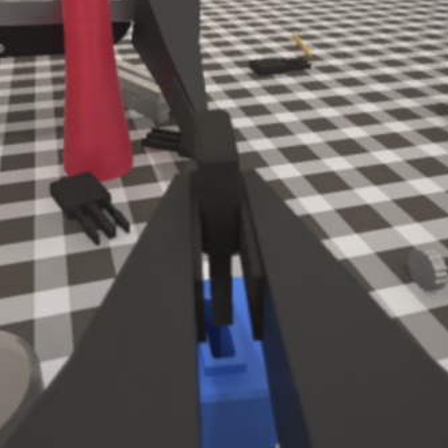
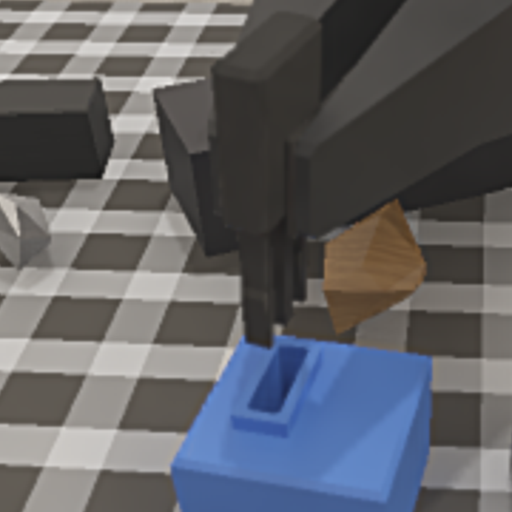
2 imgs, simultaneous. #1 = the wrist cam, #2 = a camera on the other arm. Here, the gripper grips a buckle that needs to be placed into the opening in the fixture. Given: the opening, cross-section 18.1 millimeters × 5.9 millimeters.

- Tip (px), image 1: (220, 299)
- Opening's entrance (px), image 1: (217, 326)
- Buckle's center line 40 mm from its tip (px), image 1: (215, 152)
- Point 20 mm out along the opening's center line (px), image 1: (220, 264)
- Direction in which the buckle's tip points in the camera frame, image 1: [0.07, 0.89, 0.44]
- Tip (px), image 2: (276, 319)
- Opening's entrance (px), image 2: (278, 377)
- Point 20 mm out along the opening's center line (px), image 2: (267, 278)
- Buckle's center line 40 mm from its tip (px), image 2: (269, 77)
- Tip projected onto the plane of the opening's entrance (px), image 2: (282, 371)
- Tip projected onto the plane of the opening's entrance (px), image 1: (218, 332)

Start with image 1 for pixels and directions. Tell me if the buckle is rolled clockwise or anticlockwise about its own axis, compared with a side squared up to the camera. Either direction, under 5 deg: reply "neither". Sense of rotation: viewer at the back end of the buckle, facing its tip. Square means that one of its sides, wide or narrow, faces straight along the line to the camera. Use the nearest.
neither

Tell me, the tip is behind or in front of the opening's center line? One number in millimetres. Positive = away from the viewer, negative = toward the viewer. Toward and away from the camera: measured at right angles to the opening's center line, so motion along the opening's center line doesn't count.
-1.7

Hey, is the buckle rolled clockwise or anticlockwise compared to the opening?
Clockwise

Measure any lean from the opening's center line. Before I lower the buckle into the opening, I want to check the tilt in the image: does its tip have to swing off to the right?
No

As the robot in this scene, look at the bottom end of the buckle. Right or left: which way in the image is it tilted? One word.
right
